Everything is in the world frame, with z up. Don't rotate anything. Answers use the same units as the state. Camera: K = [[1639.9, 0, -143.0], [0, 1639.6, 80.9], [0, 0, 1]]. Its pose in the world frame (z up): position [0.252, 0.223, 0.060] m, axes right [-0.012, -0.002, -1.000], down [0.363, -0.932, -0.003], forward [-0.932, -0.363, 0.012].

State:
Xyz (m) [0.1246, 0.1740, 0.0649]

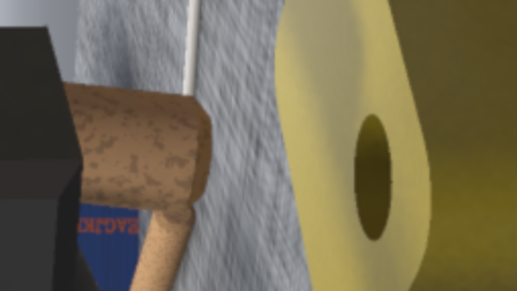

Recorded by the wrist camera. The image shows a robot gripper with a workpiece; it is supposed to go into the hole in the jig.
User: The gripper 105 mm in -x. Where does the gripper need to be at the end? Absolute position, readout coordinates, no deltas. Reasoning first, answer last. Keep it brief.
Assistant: Now at [0.1246, 0.1740, 0.0649]
Move by [-0.1050, 0.0000, 0.0000]
x: 0.1246 - 0.1050 = 0.0196
y: 0.1740 + 0.0000 = 0.1740
z: 0.0649 + 0.0000 = 0.0649
Answer: [0.0196, 0.1740, 0.0649]
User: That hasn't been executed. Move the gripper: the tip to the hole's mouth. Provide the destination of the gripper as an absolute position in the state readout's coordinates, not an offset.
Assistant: [0.1243, 0.1721, 0.0514]
